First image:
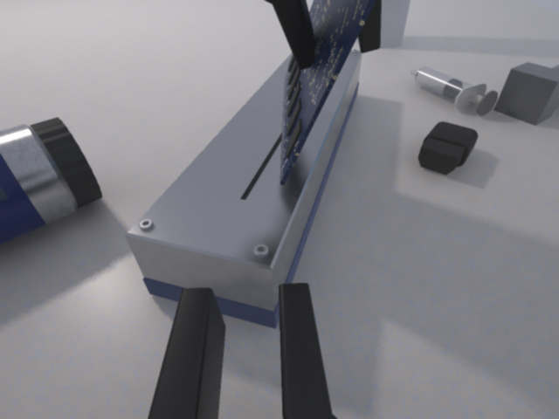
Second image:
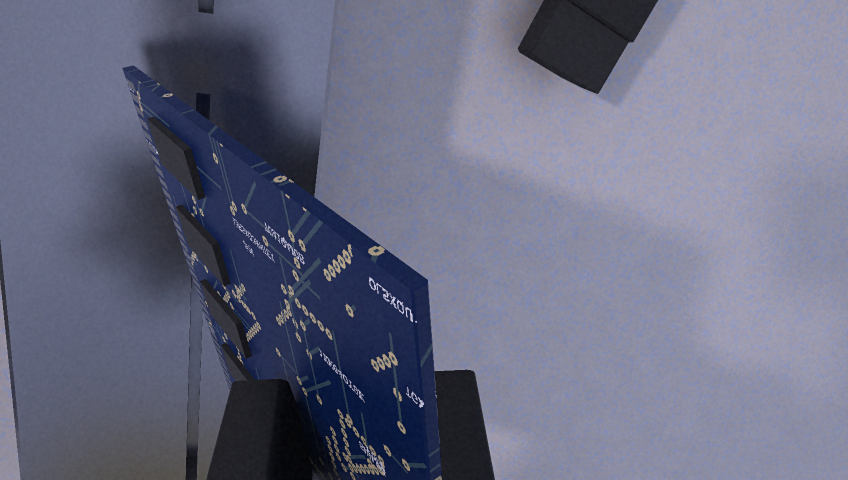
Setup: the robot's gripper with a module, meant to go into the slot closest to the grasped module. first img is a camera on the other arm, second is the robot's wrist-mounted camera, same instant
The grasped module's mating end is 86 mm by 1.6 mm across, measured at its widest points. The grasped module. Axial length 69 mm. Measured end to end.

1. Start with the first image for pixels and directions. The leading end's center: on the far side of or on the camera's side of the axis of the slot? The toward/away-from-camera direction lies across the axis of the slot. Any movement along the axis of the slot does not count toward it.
Far side
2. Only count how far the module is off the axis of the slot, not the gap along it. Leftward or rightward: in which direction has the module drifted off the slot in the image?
Rightward
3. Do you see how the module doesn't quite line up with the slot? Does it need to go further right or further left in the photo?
It needs to go further left.
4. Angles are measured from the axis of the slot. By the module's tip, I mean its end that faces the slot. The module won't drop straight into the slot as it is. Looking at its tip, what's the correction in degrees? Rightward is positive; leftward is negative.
+20°
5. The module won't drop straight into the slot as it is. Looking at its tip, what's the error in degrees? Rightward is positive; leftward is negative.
-20°
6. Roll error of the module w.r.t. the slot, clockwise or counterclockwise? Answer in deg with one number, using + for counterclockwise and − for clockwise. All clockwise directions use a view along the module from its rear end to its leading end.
17
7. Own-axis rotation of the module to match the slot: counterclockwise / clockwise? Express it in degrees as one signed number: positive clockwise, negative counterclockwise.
17
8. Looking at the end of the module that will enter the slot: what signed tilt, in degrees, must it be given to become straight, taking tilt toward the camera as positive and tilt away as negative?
8°
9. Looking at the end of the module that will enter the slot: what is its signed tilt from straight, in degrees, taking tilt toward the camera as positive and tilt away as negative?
-8°
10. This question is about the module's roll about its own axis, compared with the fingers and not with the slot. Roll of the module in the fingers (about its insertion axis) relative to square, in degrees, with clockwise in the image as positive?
-2°
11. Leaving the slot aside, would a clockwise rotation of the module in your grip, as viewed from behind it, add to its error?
No
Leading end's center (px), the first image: (283, 122)
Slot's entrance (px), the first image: (277, 144)
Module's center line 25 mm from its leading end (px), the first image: (303, 75)
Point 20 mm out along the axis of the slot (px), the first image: (275, 104)
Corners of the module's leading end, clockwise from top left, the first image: (284, 80), (286, 81), (283, 182), (279, 181)
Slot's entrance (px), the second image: (196, 313)
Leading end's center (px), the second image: (203, 297)
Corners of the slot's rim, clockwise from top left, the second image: (195, 100), (210, 102), (196, 476), (185, 477)
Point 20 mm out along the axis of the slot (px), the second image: (194, 374)
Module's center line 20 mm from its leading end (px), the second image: (250, 356)
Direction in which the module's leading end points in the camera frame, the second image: [-0.62, -0.40, 0.67]
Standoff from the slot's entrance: 7.4 mm
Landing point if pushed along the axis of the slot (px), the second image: (203, 278)
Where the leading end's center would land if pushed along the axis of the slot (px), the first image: (283, 136)
